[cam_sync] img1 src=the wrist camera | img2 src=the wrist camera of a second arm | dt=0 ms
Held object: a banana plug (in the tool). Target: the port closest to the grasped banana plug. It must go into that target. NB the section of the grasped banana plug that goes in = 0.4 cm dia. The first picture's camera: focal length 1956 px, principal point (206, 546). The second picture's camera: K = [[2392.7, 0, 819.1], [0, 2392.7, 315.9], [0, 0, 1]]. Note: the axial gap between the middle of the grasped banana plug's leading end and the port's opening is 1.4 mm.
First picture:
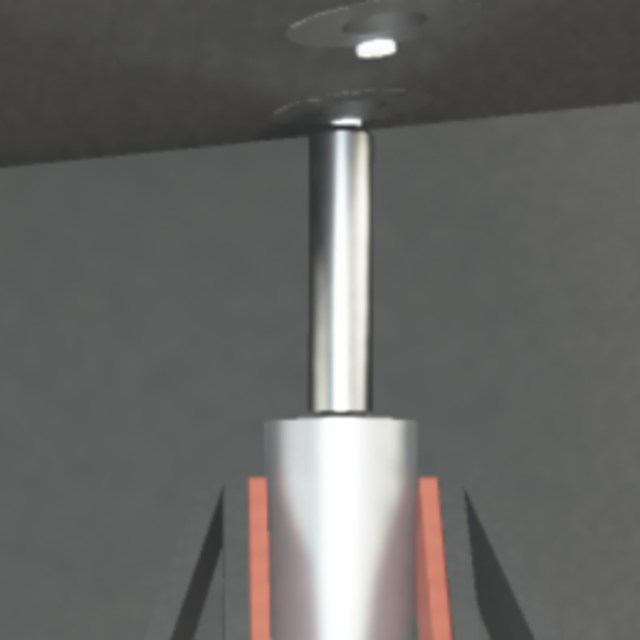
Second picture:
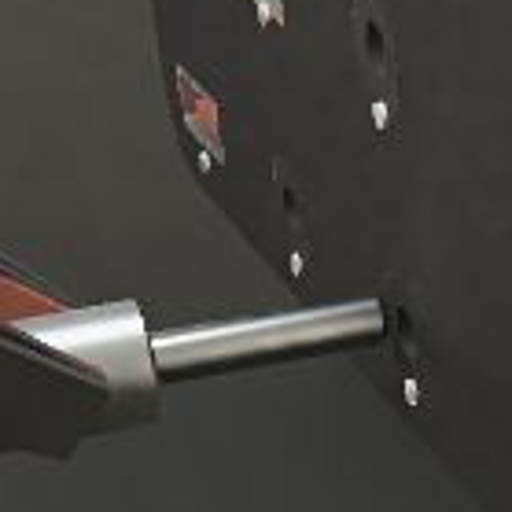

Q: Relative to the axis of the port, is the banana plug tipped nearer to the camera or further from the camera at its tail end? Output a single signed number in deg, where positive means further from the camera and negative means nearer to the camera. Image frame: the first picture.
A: -1

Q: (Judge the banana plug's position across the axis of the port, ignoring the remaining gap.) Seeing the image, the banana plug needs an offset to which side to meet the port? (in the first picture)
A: The right

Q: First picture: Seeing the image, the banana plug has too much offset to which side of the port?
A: The left

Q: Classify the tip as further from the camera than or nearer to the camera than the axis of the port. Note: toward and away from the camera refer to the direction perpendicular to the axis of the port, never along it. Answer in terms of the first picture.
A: nearer

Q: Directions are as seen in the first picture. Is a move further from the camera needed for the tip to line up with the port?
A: yes
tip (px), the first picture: (341, 127)
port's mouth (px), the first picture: (351, 107)
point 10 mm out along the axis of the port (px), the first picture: (367, 268)
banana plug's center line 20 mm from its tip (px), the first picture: (340, 453)
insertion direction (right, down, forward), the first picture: [-0.10, -0.99, -0.04]
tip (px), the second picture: (384, 317)
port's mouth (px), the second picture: (407, 332)
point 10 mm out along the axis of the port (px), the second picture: (280, 362)
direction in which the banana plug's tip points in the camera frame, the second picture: [0.92, -0.18, 0.34]
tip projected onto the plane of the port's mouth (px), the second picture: (402, 313)
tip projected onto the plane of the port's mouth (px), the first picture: (338, 104)

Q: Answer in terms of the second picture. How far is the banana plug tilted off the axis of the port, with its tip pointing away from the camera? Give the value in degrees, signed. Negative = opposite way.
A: -5

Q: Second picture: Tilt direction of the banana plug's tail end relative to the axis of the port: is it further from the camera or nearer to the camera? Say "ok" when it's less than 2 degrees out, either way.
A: further

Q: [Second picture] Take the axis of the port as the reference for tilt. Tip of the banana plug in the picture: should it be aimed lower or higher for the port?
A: higher

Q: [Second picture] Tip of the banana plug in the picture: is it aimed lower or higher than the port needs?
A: lower
